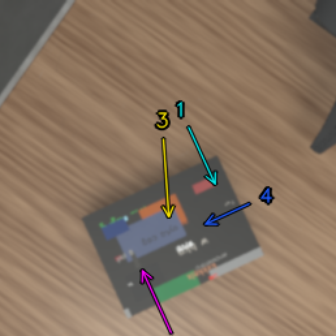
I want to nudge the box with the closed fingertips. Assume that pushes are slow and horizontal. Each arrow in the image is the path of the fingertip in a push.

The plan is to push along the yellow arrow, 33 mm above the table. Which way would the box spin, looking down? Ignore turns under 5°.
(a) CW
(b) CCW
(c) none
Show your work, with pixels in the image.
The push goes from [163, 138] to [168, 216].
In the image, it goes mostly down.
The center of mass is at [170, 237].
The push's line passes through the center of mass.
Pushing down, through the center of mass, slides it with almost no turn.
Answer: c
